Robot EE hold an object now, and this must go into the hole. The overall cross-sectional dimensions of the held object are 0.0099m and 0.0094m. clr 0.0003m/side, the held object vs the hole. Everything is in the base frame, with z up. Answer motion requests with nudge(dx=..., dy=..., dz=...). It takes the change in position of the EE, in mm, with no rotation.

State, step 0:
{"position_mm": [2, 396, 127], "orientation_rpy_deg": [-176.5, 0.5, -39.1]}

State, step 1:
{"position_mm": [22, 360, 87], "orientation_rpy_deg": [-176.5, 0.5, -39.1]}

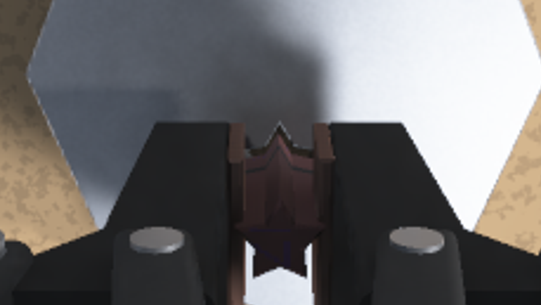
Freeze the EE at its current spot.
nudge(dx=0, dy=0, dz=0)
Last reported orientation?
[-176.5, 0.5, -39.1]
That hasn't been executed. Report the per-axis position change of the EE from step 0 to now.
[20, -36, -40]
